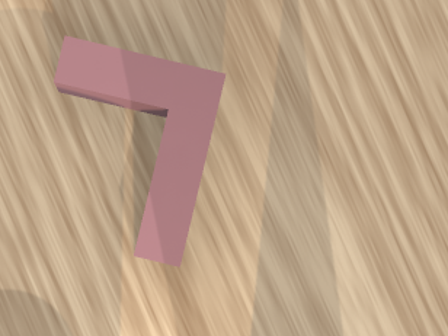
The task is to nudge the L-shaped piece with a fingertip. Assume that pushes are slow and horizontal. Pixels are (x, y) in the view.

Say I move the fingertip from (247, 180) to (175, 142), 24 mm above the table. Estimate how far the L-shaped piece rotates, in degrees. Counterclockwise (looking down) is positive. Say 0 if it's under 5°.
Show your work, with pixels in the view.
In the view, it goes mostly left.
The center of mass is at (155, 134).
The push's line passes through the center of mass.
Pushing left, through the center of mass, slides it with almost no turn.
Answer: 0
